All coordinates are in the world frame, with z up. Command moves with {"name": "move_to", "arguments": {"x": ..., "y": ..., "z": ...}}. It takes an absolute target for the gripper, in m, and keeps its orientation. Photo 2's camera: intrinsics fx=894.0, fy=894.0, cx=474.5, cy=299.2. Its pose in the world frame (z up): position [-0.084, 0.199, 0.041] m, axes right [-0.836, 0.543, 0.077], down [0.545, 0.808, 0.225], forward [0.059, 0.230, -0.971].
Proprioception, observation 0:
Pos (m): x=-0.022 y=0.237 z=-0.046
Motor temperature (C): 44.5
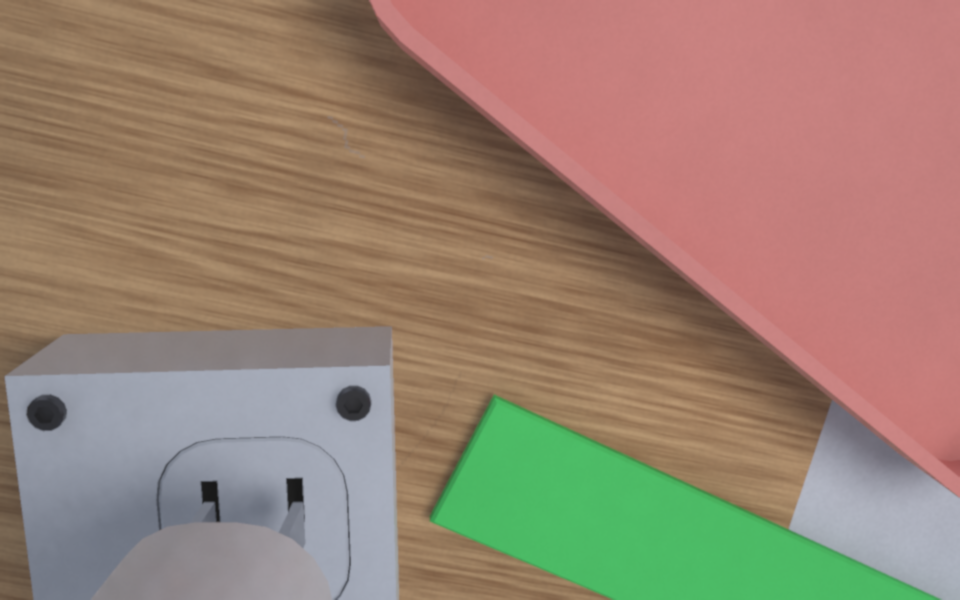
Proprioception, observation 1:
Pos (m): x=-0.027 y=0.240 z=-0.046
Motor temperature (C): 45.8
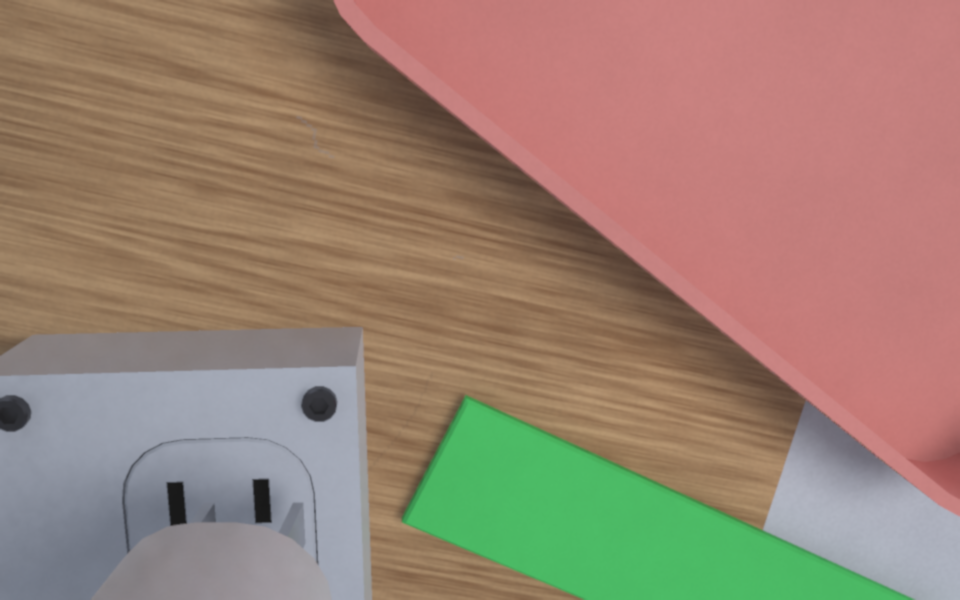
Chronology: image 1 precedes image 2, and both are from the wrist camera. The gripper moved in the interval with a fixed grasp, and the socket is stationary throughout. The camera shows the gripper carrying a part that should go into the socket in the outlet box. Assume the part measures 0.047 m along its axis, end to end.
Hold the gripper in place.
{"name": "move_to", "arguments": {"x": -0.027, "y": 0.240, "z": -0.046}}
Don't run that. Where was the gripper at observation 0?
x=-0.022 y=0.237 z=-0.046
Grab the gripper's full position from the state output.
x=-0.027 y=0.240 z=-0.046
